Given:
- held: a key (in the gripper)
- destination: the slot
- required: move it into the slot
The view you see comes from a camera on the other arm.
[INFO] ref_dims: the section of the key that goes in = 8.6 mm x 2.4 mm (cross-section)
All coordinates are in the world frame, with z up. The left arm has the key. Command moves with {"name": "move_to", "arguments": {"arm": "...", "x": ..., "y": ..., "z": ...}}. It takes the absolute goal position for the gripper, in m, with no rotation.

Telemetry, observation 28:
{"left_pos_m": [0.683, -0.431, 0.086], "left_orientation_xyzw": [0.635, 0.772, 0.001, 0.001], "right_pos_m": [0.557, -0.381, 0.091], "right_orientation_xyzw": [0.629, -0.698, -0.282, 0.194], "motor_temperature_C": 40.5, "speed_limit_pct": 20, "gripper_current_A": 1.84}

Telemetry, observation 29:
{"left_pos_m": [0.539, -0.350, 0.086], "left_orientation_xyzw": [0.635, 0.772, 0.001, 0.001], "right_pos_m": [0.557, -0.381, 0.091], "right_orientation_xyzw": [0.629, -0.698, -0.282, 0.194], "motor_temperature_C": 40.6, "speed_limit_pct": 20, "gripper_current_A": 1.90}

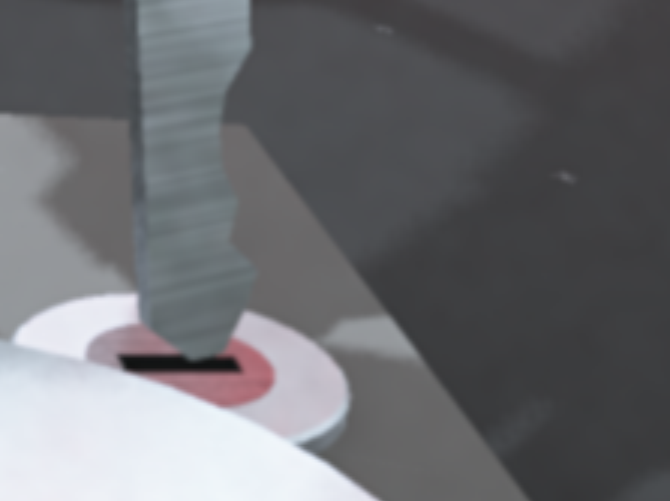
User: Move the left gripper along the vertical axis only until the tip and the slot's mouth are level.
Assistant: {"name": "move_to", "arguments": {"arm": "left", "x": 0.539, "y": -0.350, "z": 0.082}}
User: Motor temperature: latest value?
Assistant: 40.6 C
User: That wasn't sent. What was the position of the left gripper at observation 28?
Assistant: [0.683, -0.431, 0.086]
